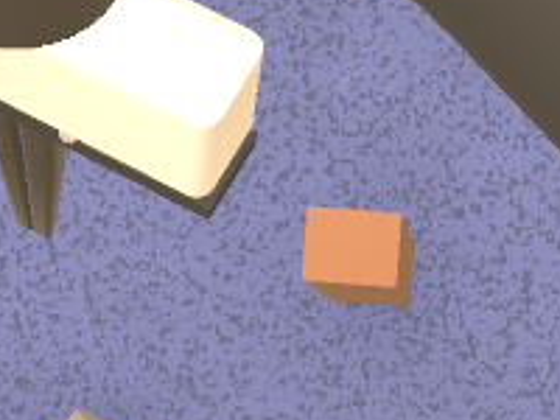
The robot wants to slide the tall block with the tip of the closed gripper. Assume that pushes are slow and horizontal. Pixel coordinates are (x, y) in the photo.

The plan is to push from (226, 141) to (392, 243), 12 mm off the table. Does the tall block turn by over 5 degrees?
Yes.
